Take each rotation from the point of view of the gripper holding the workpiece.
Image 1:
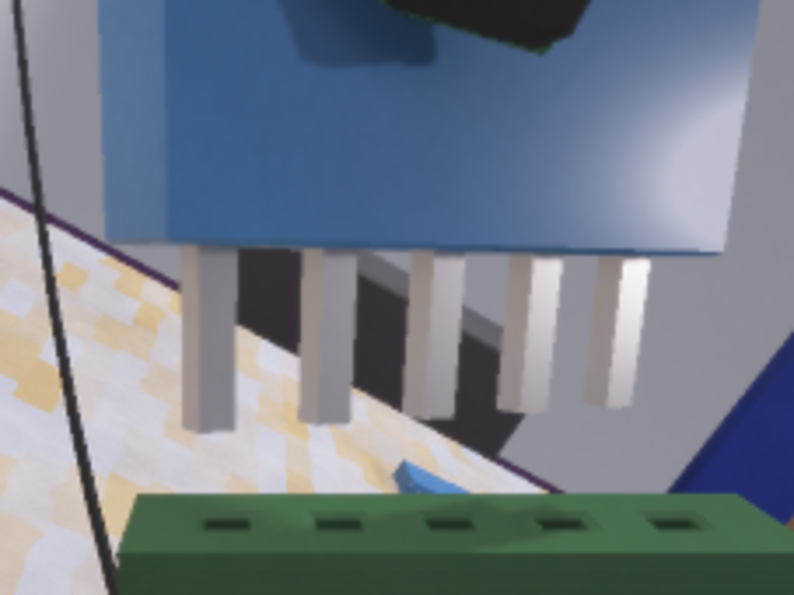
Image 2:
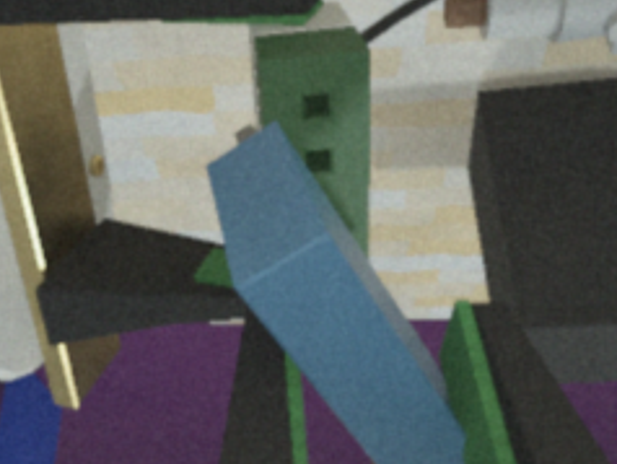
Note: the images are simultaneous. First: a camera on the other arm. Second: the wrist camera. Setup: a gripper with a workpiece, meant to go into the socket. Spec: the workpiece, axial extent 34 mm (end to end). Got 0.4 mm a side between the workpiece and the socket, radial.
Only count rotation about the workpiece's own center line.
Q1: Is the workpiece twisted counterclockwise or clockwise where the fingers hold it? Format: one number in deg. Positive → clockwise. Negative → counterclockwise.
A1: -31.9
